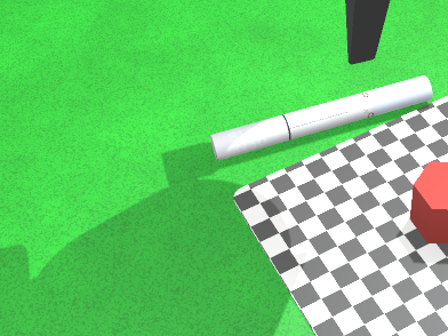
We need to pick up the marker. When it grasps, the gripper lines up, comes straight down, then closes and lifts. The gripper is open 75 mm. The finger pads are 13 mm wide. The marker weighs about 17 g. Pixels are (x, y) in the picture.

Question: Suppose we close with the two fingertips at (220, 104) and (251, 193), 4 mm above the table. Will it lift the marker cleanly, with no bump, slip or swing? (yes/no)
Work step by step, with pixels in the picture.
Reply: Way in: clear.
The fingers overlap it by 12 mm from their tips.
Width at the pads: 15 mm
Once gripped, the pads press on it head-on.
Weight: about 17 g
Center of mass: (324, 116), 58 mm horizontally from the middle of where it's gripped
The pads can hold that.
Answer: yes
